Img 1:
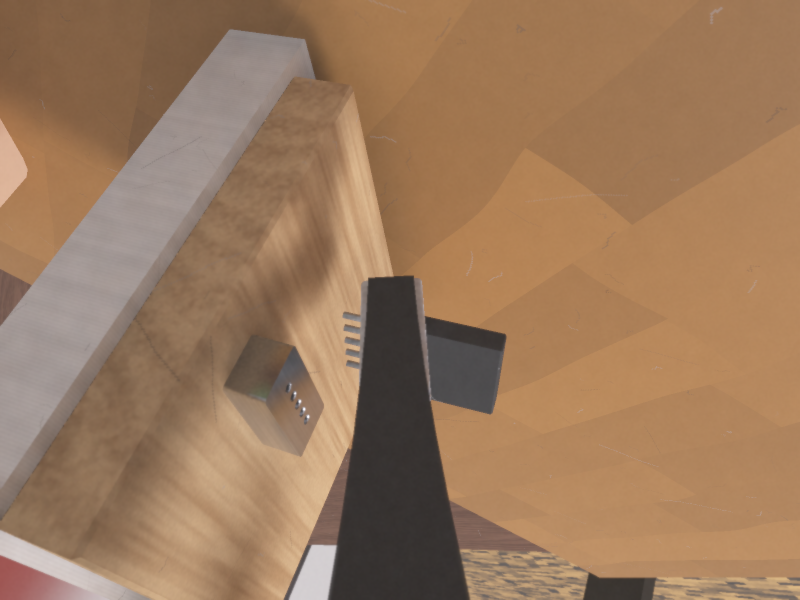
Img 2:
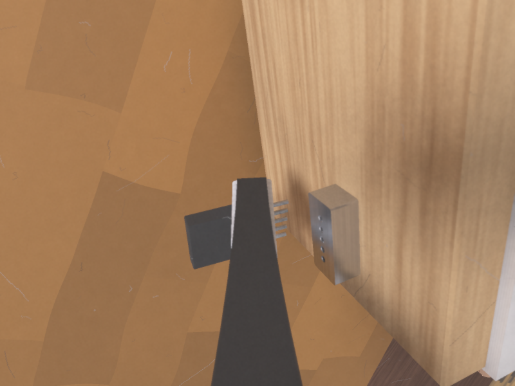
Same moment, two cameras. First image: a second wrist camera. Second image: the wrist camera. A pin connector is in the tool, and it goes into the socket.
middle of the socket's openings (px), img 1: [297, 404]
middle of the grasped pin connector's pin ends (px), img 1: [345, 339]
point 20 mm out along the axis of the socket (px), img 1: [395, 434]
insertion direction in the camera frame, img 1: [-0.93, -0.23, 0.29]
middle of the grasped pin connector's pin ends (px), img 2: [286, 218]
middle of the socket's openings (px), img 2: [321, 239]
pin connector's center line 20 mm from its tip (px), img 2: [225, 234]
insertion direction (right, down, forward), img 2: [0.91, -0.30, 0.29]
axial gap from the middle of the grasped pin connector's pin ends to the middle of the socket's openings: 3.2 mm
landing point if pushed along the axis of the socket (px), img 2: [295, 214]
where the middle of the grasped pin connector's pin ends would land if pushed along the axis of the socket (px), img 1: [331, 335]
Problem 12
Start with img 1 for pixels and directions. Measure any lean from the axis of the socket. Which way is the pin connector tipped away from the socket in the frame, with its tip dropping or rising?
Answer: dropping
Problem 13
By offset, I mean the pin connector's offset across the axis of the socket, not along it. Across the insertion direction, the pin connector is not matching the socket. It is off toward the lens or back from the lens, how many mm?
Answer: Back from the lens, 6.2 mm.
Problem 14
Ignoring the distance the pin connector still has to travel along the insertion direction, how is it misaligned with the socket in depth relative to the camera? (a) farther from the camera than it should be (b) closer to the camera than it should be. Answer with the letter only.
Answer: a
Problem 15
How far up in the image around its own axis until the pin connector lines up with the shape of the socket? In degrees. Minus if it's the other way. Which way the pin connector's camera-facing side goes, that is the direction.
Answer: -14
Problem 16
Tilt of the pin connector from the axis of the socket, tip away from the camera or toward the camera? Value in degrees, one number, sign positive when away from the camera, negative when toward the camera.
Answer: -4
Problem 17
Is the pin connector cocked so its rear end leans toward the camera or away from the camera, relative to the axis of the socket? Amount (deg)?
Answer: 4° away
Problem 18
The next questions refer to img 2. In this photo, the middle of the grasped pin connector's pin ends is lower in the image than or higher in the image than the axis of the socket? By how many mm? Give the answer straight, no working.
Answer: 9.5 mm higher
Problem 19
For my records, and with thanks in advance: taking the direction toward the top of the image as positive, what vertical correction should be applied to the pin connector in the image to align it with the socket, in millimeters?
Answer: -9.5 mm
